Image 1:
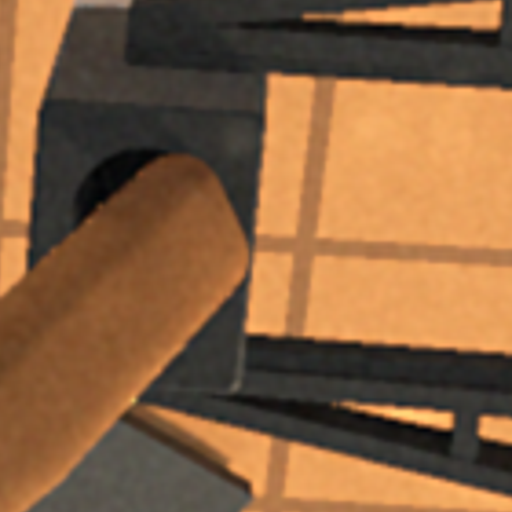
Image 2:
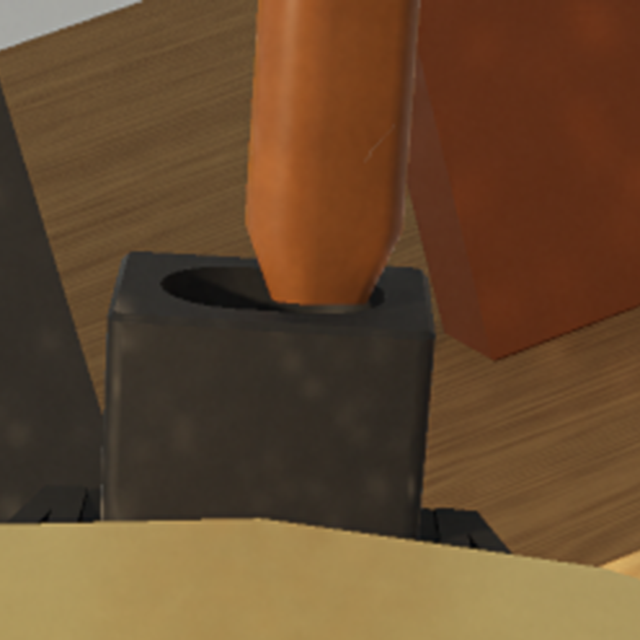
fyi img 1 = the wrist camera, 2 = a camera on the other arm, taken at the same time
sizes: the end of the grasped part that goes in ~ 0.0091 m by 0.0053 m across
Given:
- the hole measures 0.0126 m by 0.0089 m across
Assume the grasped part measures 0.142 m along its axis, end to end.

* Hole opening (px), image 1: (139, 249)
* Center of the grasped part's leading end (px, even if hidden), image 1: (204, 214)
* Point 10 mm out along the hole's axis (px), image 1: (133, 285)
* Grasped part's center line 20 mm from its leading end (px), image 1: (136, 281)
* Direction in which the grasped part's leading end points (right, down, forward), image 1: [0.33, -0.35, 0.88]
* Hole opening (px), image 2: (273, 289)
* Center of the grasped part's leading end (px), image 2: (319, 301)
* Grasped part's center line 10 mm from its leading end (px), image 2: (332, 112)
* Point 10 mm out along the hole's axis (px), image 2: (284, 108)
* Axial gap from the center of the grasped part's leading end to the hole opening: 0.05 cm
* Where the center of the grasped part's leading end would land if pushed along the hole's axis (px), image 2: (318, 310)
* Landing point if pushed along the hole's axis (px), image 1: (204, 212)
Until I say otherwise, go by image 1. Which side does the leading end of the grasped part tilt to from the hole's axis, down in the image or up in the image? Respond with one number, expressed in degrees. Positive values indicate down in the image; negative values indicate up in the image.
1
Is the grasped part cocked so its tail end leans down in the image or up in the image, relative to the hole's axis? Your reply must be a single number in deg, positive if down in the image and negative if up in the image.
-1
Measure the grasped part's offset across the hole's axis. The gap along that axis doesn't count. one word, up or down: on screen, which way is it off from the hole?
up
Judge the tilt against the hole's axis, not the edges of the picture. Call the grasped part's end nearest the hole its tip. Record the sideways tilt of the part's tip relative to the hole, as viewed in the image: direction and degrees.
Right, 10°
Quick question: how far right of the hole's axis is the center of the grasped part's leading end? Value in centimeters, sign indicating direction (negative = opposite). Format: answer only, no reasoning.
0.38
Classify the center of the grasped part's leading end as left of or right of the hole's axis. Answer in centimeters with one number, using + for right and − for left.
0.38
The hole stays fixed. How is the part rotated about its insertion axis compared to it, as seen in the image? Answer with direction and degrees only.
counterclockwise 30 degrees
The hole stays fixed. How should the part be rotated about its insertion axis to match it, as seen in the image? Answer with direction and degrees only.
clockwise 30 degrees
